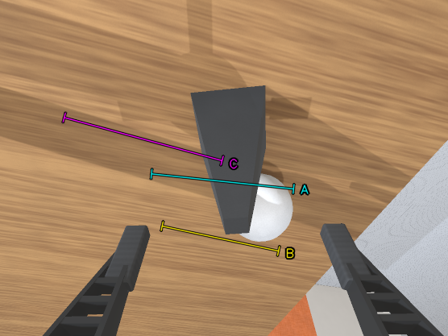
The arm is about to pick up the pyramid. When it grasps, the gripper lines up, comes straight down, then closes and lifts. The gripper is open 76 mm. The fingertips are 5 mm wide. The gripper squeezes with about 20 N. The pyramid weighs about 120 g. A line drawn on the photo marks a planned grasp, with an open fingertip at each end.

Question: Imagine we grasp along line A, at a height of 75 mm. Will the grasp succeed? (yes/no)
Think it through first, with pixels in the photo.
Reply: Open fingertips: (151, 173) and (293, 188)
Way in: clear.
The fingers overlap it by 26 mm from their tips.
Width at the pads: 24 mm
Once gripped, the pads press on it about 15° from head-on.
Weight: about 120 g
Center of mass: (231, 143), 3 mm horizontally from the middle of where it's gripped
The pads can hold that.
Answer: yes
